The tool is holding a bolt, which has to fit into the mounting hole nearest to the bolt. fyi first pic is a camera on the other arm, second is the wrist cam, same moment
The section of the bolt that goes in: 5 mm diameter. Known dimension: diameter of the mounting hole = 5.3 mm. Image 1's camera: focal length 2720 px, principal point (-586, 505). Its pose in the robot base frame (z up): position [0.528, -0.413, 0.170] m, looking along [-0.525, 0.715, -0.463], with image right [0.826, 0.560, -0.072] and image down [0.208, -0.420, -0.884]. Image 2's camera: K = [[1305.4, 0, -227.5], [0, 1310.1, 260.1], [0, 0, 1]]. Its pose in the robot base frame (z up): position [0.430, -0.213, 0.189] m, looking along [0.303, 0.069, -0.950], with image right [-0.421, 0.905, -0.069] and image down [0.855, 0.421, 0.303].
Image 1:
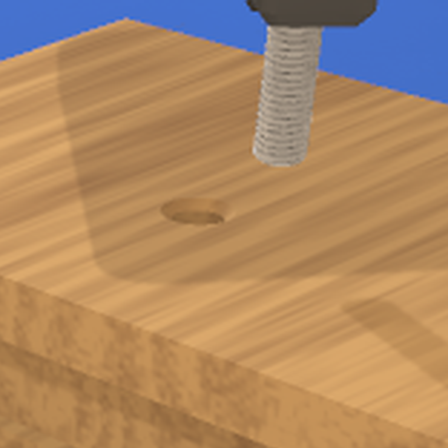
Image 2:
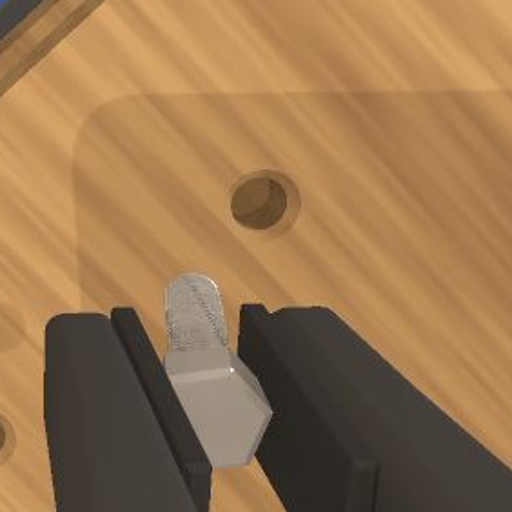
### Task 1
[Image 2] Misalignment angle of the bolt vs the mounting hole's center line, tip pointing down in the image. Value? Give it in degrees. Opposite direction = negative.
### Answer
-1

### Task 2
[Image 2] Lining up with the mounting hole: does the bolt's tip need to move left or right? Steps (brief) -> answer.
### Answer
Tip at (191, 297), mounting hole at (261, 206)
Gap along the axis ≈ 9.0 mm
Pushed straight in, it lands at (170, 267)
Its miss has a component of 85.0 px left
Scale that way ≈ 10.51 px/mm
Offset = 85.0 / 10.51 = 8.1 mm
So: right

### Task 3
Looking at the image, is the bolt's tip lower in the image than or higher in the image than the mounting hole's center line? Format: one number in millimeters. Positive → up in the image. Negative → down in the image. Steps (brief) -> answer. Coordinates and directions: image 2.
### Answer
Tip at (191, 297), mounting hole at (261, 206)
Gap along the axis ≈ 9.0 mm
Pushed straight in, it lands at (170, 267)
Its miss has a component of 62.3 px down in the image
Scale that way ≈ 9.96 px/mm
Offset = 62.3 / 9.96 = 6.3 mm
So: -6.3

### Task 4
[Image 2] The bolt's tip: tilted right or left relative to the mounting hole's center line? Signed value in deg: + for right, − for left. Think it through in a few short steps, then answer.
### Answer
Tip at (191, 297)
20 mm back along its center line: (202, 382)
If it were straight, that would be at (253, 383)
The difference has a component of 49.0 px left
At about 13.23 px/mm, that's 49.0 / 13.23 = 3.7 mm
Its rear end leans asin(3.7 / 20) = 11° that way, so its tip points right
So: +11
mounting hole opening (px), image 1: (198, 211)
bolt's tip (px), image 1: (279, 154)
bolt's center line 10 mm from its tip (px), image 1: (291, 61)
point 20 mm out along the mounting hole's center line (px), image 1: (210, 16)
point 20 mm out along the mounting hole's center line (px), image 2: (332, 271)
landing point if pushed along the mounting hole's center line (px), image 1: (272, 241)

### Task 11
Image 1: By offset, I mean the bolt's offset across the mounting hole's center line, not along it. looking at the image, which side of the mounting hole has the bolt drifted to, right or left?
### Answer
right
